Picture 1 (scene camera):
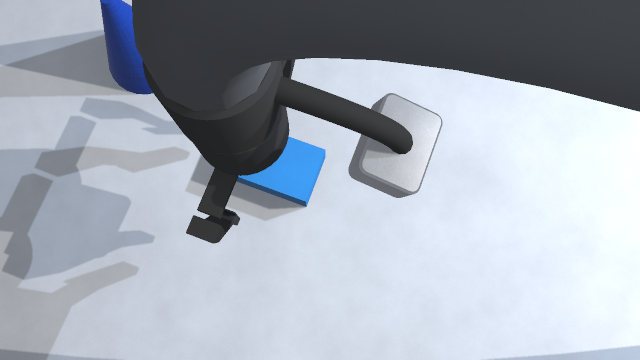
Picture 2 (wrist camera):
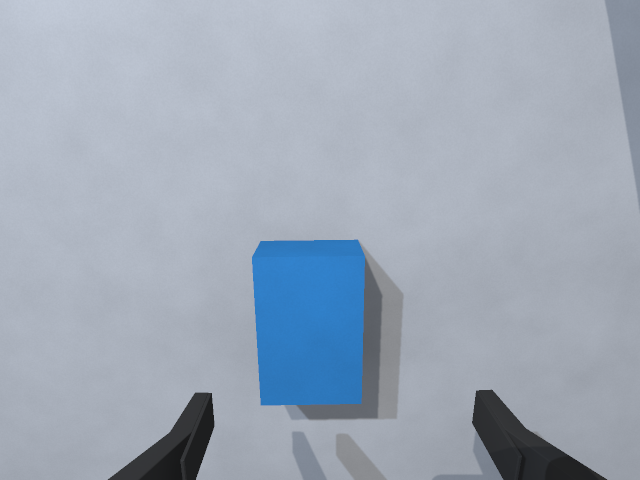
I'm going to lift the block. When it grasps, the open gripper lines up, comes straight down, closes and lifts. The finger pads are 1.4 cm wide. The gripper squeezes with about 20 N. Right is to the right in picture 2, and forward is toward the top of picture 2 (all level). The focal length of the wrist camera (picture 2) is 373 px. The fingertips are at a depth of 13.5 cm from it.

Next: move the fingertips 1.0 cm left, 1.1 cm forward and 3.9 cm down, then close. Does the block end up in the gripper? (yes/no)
yes

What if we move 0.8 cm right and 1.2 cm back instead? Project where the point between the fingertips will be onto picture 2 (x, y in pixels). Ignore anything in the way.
(364, 434)

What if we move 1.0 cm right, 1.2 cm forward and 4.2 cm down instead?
(359, 321)

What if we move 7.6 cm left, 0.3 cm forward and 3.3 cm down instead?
(165, 352)

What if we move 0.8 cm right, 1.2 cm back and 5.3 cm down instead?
(352, 354)
